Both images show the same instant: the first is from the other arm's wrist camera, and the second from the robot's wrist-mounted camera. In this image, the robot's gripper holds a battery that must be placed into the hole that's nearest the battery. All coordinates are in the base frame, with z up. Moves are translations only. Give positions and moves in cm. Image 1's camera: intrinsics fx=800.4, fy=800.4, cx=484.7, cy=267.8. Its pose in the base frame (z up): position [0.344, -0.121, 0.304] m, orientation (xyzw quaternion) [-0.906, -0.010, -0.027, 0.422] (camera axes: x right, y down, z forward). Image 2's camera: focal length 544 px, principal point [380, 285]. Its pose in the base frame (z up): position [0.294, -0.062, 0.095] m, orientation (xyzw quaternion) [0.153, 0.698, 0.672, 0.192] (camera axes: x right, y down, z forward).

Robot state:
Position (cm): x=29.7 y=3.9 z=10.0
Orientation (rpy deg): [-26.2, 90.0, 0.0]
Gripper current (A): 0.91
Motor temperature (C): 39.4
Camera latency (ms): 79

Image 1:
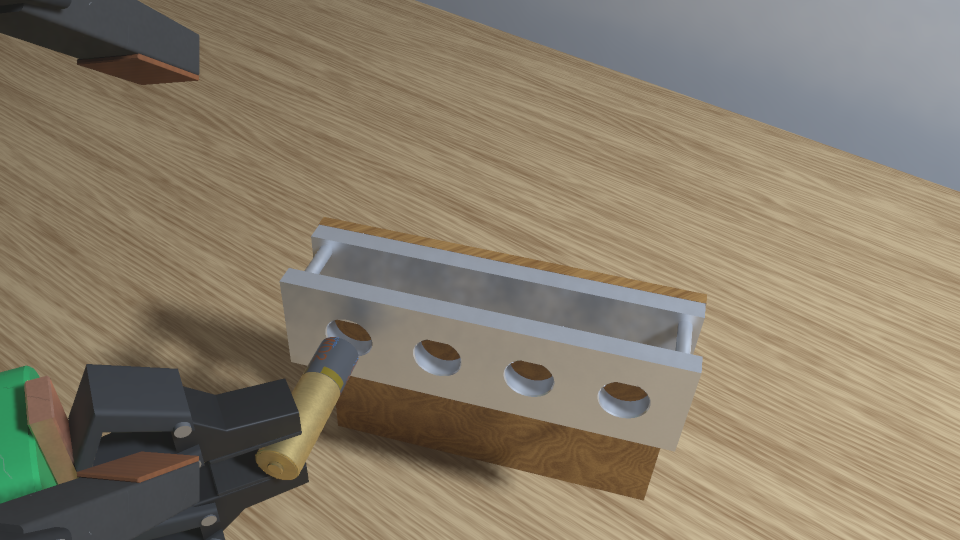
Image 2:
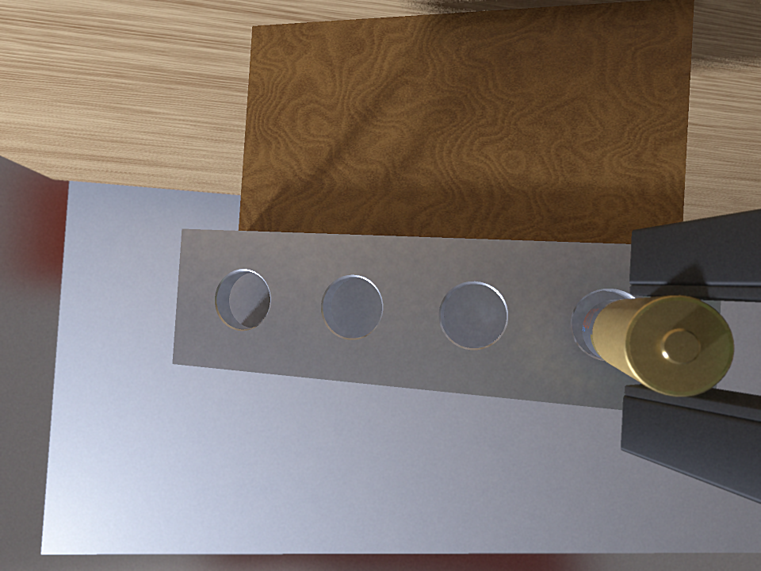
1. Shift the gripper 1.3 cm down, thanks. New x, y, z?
x=29.7 y=3.9 z=8.7
